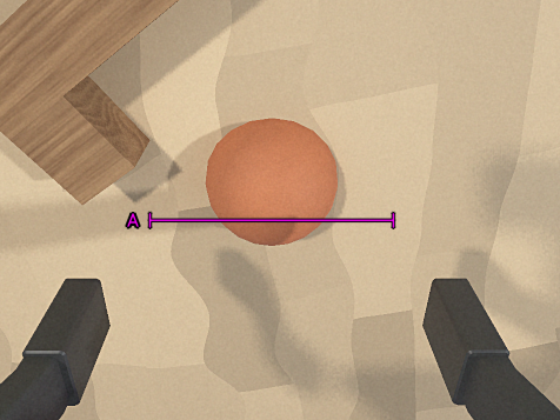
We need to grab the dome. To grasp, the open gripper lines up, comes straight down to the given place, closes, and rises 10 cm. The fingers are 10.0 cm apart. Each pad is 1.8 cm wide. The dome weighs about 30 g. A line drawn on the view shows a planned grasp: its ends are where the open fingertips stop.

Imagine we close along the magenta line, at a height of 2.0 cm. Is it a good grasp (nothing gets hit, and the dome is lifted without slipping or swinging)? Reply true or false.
false
